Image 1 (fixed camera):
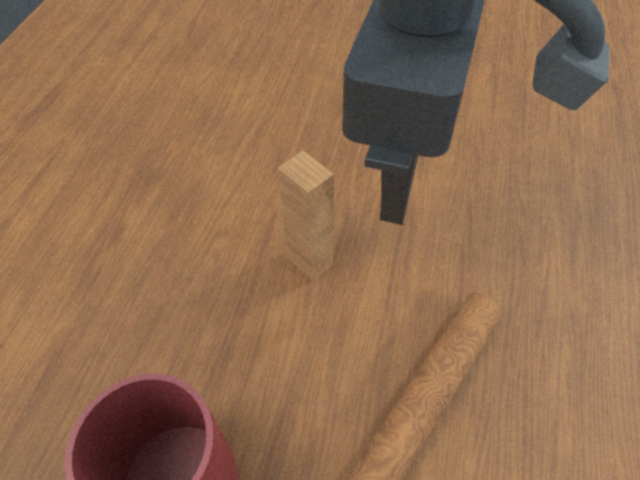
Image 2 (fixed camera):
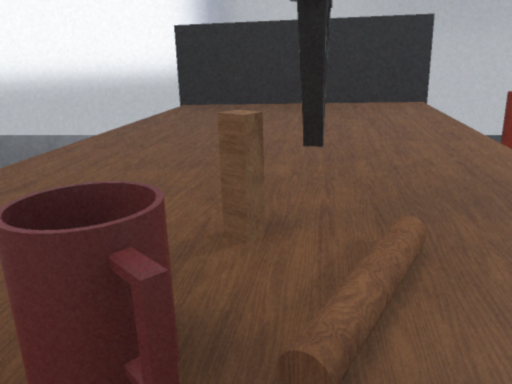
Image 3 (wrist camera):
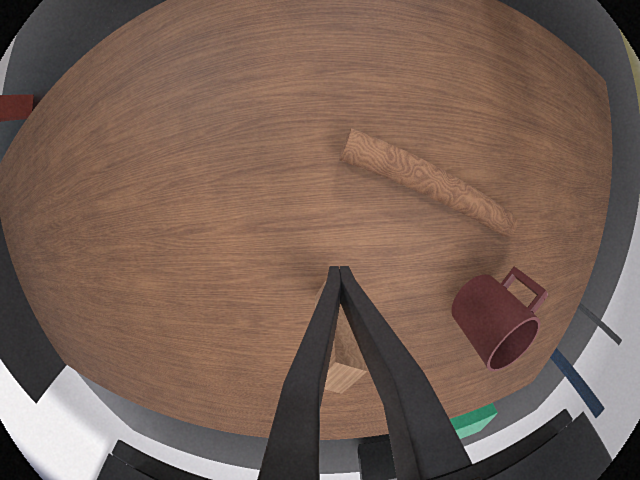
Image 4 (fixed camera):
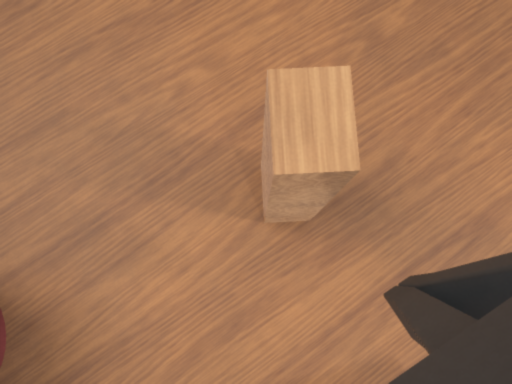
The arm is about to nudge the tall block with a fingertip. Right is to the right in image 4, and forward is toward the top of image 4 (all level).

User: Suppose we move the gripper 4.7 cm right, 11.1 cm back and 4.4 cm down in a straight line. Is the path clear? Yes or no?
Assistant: Yes
